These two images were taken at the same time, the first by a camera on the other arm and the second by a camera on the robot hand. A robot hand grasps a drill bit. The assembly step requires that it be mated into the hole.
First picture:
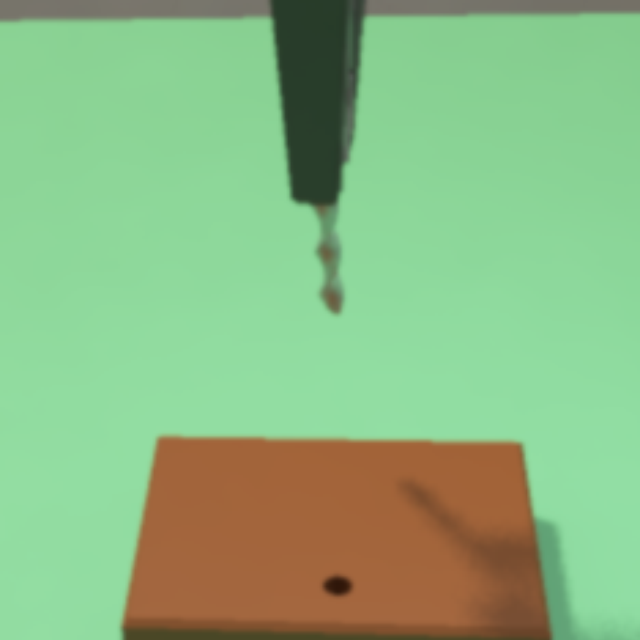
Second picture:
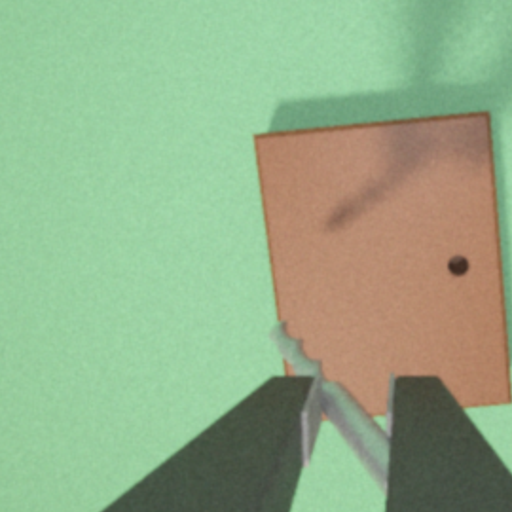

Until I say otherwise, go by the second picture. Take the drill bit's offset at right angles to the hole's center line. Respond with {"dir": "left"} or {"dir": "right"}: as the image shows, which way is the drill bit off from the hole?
{"dir": "left"}

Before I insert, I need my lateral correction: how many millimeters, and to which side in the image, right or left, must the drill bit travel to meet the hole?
39 mm, right

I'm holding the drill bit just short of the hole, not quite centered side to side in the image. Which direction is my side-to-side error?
Leftward.

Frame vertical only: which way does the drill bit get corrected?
Toward the top

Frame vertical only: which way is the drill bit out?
Toward the bottom

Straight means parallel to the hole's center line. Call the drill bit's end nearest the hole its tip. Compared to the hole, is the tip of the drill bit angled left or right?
Left.
